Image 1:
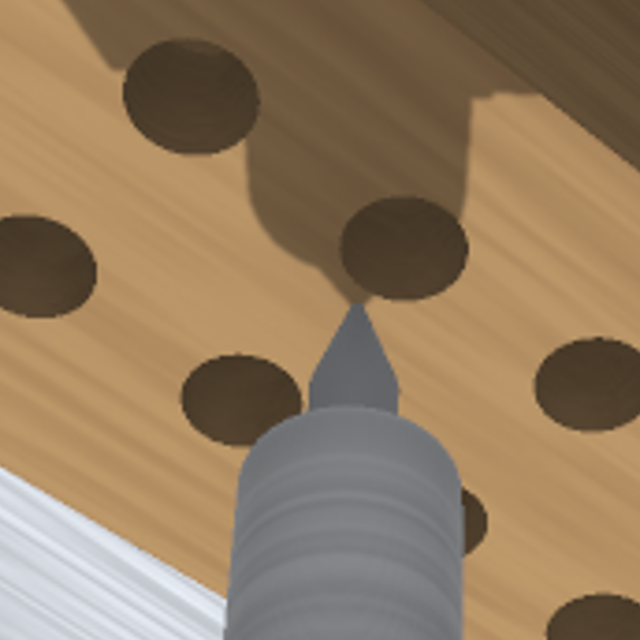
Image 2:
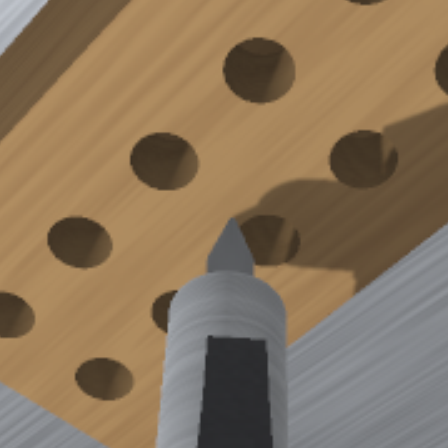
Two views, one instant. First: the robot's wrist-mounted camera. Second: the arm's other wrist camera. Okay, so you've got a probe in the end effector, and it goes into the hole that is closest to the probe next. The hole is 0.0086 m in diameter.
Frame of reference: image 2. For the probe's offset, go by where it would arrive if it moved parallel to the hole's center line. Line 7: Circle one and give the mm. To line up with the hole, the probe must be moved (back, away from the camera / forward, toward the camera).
Back, away from the camera, 3 mm
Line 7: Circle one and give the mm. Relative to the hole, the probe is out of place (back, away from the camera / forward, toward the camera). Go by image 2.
Forward, toward the camera, 3 mm
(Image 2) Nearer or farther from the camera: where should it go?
farther
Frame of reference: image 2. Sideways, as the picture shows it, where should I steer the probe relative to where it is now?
Further right
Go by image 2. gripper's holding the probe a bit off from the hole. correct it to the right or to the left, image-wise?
to the right
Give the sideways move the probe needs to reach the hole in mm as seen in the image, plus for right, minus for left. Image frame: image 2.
+5 mm
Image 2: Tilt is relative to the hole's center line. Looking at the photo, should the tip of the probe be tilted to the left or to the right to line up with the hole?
To the right.
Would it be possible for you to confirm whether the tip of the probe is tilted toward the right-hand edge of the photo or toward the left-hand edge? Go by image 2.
It is tilted toward the left-hand edge.
